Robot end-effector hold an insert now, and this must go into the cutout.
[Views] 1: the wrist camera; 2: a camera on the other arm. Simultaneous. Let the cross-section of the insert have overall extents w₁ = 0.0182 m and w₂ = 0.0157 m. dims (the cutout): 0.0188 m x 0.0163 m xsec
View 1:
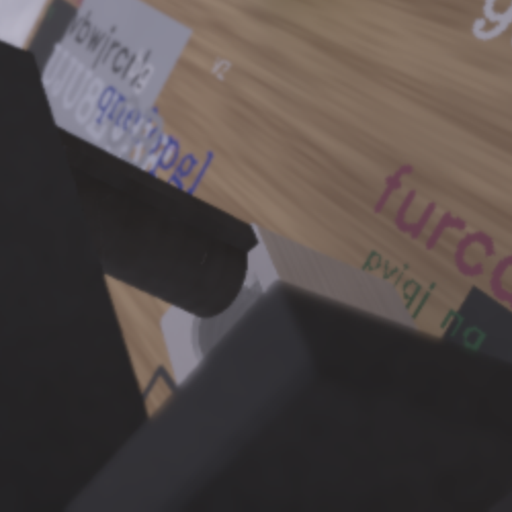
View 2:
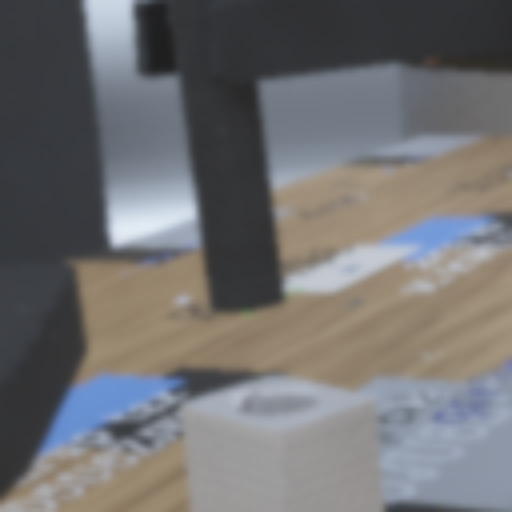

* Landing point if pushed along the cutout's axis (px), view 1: (287, 302)
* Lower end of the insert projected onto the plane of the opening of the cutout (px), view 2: (254, 381)
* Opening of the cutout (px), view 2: (277, 401)
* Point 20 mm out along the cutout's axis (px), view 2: (268, 302)
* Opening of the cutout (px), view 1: (222, 323)
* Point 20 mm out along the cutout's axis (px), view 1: (135, 289)
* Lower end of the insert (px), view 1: (214, 272)
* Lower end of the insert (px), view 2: (248, 305)
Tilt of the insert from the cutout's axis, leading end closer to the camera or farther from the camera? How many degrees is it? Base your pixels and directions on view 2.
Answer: Closer, 3°
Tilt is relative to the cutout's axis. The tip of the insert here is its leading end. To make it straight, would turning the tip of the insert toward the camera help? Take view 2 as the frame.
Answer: No
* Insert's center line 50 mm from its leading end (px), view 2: (216, 59)
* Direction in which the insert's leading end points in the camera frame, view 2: [0.13, 0.98, 0.17]
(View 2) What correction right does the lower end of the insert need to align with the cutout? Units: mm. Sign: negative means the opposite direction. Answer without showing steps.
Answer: 4.2
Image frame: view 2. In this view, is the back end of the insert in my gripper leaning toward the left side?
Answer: Yes
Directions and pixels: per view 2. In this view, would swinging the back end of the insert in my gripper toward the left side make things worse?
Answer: Yes
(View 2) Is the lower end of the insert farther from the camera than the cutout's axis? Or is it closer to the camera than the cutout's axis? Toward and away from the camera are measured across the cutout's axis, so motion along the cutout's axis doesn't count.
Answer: Farther
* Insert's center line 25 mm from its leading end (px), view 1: (97, 216)
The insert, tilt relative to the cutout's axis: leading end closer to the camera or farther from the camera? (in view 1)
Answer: Farther
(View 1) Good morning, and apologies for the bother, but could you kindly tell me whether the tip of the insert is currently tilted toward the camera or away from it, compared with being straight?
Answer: Away
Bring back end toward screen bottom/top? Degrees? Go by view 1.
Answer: Toward screen bottom, 3°
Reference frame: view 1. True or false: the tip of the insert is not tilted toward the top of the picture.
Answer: True
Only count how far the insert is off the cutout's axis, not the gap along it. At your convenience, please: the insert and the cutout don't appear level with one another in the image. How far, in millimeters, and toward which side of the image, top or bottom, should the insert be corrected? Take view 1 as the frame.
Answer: Toward the bottom, 7.6 mm
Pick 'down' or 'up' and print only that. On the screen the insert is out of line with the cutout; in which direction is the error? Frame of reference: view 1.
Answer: up
